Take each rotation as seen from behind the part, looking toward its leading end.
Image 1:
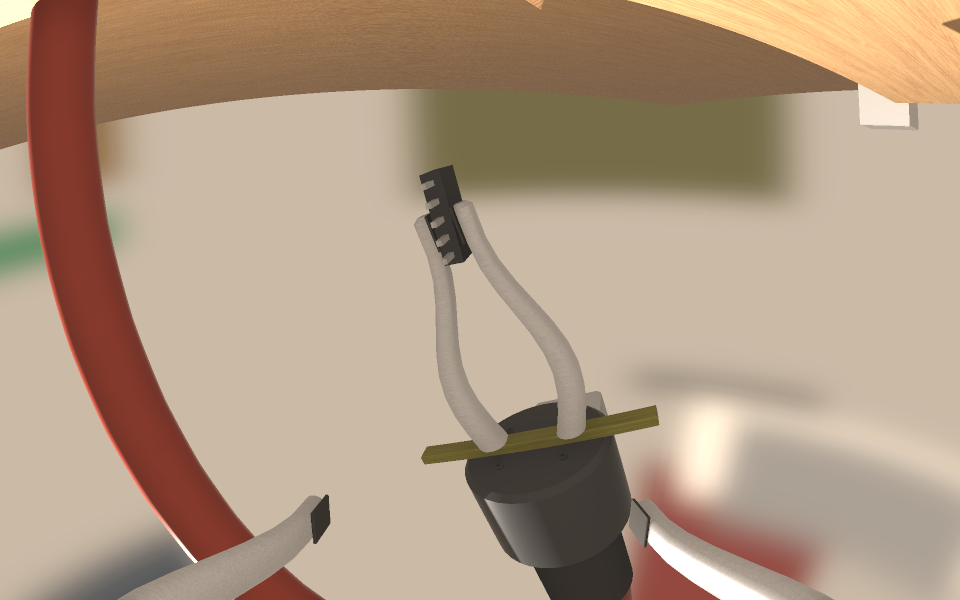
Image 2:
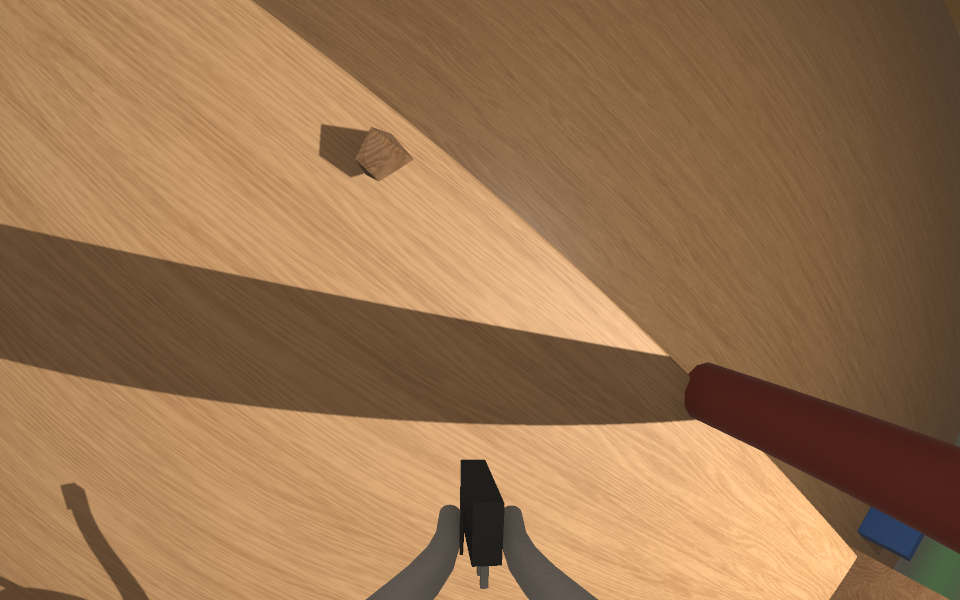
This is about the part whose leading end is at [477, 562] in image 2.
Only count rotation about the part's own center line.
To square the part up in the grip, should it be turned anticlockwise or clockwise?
Clockwise
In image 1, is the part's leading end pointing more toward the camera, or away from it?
Toward
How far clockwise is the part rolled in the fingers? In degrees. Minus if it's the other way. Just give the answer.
-7
